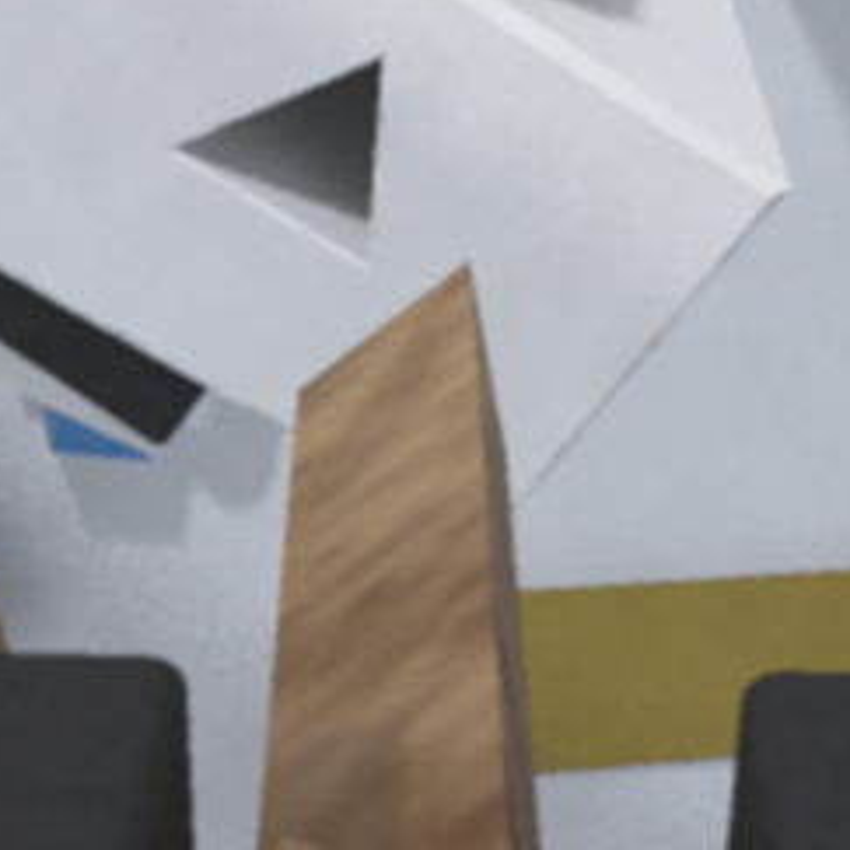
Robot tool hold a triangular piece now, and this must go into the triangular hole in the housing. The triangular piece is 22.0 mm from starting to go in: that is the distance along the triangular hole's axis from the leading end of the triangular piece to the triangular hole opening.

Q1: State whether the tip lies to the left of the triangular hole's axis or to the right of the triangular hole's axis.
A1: Right
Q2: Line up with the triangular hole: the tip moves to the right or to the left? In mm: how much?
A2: 7.7 mm left
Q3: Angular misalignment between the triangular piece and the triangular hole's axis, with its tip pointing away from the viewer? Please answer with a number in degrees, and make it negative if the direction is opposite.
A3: 2
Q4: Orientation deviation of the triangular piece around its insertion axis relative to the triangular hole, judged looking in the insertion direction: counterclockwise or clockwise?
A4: counterclockwise
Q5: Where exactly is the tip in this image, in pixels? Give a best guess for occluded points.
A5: [424, 368]
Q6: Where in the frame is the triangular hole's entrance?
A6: [308, 159]
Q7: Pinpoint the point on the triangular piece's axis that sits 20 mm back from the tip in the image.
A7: [429, 602]
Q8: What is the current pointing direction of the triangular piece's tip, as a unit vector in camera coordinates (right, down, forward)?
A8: [-0.05, -0.35, 0.94]
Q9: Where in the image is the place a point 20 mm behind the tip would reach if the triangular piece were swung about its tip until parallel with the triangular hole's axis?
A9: [417, 618]
